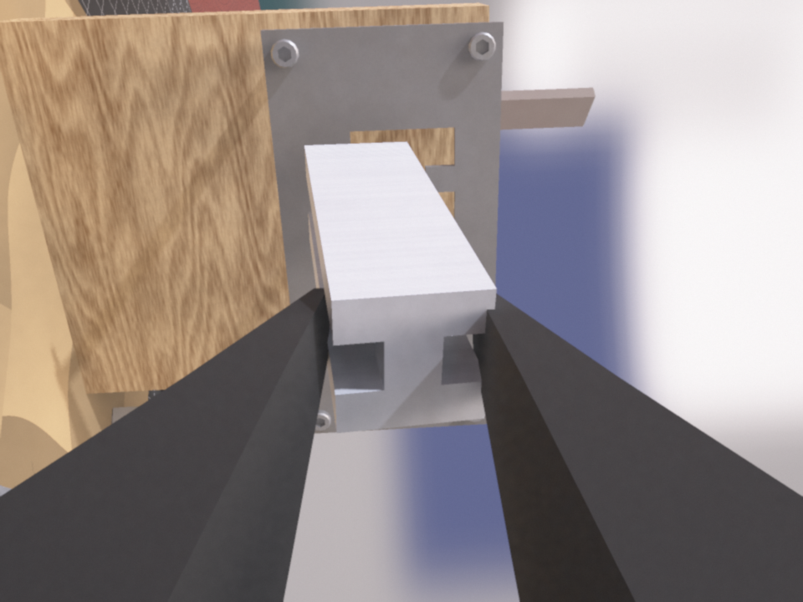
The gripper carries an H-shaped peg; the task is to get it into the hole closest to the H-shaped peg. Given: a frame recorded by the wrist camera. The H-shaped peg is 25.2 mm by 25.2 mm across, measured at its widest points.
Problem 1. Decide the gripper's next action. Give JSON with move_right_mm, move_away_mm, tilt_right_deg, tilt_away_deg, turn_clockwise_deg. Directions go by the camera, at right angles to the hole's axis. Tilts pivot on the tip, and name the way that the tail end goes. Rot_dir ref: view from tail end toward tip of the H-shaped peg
{"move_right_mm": 12.5, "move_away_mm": 1.3, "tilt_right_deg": -6, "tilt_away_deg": -5, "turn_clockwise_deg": -2}
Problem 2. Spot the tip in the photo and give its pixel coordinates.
(357, 192)
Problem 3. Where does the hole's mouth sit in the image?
(404, 181)
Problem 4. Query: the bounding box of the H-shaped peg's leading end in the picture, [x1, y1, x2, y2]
[305, 142, 406, 239]
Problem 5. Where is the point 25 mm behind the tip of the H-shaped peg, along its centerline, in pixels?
(370, 231)
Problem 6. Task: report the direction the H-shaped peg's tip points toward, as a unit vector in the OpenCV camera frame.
[-0.17, -0.49, 0.86]
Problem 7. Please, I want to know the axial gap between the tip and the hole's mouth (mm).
10.9 mm
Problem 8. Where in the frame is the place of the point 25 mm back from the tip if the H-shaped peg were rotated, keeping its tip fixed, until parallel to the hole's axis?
(356, 224)
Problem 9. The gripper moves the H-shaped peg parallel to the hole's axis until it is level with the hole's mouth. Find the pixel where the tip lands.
(357, 180)
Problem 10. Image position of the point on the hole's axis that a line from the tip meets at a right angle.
(406, 192)
